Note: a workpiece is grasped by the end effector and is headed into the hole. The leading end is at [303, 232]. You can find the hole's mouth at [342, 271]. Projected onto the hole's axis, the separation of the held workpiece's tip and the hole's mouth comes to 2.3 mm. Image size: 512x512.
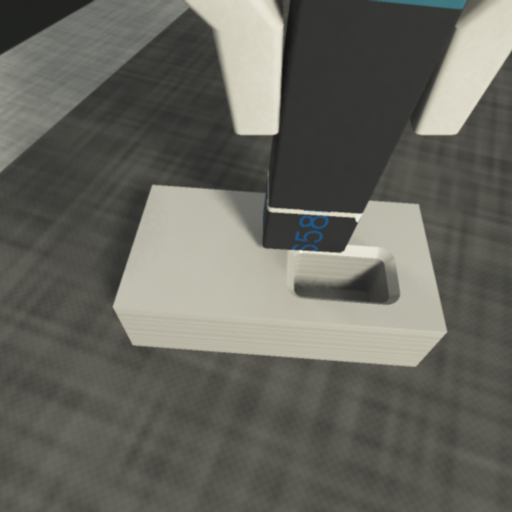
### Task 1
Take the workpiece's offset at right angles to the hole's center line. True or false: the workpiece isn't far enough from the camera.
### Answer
False
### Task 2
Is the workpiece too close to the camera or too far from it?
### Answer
Too far
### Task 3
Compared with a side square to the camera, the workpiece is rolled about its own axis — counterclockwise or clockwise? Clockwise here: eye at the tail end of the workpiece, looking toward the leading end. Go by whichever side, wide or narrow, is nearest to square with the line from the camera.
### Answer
Counterclockwise
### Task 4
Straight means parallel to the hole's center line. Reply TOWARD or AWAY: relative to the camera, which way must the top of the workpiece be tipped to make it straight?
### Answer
AWAY
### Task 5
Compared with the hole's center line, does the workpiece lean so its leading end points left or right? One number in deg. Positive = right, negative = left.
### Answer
-4
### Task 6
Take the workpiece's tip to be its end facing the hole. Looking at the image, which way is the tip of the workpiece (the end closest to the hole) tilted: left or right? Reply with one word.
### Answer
left
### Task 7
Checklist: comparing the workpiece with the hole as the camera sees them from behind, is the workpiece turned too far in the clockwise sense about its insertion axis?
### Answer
No
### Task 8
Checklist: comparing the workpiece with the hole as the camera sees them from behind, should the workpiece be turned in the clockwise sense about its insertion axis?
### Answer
Yes
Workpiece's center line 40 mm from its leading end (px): [347, 78]
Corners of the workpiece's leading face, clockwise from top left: [263, 211], [341, 216], [344, 253], [262, 248]
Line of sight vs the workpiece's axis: 38°
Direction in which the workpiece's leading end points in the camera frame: [-0.07, 0.39, 0.92]
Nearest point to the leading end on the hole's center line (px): [344, 265]
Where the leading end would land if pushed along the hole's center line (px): [301, 238]
